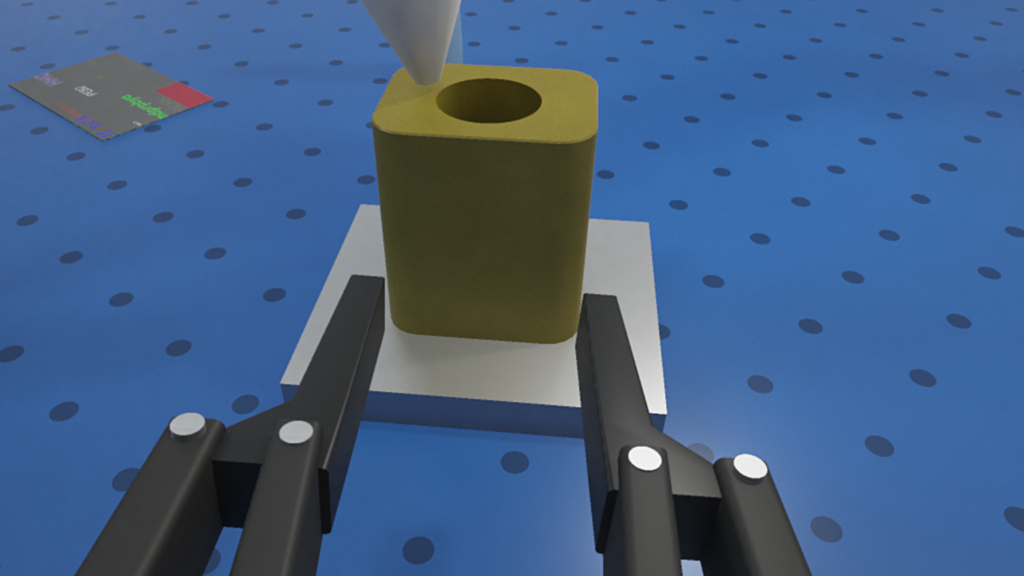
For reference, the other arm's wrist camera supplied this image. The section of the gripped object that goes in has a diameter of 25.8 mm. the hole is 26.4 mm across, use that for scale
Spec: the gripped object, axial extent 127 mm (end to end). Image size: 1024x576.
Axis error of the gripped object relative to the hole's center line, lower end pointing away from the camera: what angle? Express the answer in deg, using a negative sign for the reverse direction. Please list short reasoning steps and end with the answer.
If it were straight, the gripped object would be seen about 67° from end-on
It's seen about 68° from end-on
Its back end leans 68 - 67 = 1° further from the camera, so its lower end points nearer to the camera
Answer: -1
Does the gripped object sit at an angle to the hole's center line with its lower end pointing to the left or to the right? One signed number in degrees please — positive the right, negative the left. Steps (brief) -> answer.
Lower end at (427, 80)
10 mm back along its center line: (421, 41)
If it were straight, that would be at (425, 41)
The difference has a component of 4.9 px to the left
At about 4.13 px/mm, that's 4.9 / 4.13 = 1.2 mm
Its back end leans asin(1.2 / 10) = 7° that way, so its lower end points to the right
Answer: 7
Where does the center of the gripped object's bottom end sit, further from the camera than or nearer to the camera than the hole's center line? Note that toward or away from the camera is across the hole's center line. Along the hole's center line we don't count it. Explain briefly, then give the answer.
Lower end at (427, 80), hole at (488, 99)
Gap along the axis ≈ 2.6 mm
Pushed straight in, it lands at (428, 90)
Its miss has a component of 10.2 px further from the camera
Scale that way ≈ 1.69 px/mm
Offset = 10.2 / 1.69 = 6.0 mm
Answer: Further
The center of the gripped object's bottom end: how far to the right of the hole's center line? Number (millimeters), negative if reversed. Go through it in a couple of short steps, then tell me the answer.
Lower end at (427, 80), hole at (488, 99)
Gap along the axis ≈ 2.6 mm
Pushed straight in, it lands at (428, 90)
Its miss has a component of 60.4 px to the left
Scale that way ≈ 4.0 px/mm
Offset = 60.4 / 4.0 = 15.1 mm
Answer: -15.1
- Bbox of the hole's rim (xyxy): [435, 78, 541, 123]
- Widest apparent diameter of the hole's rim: 106 px
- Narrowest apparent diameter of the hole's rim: 45 px
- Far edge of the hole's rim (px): (486, 78)
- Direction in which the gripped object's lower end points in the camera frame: [0.10, 0.79, 0.60]
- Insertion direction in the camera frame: [-0.01, 0.79, 0.61]
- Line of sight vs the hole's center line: 65 degrees
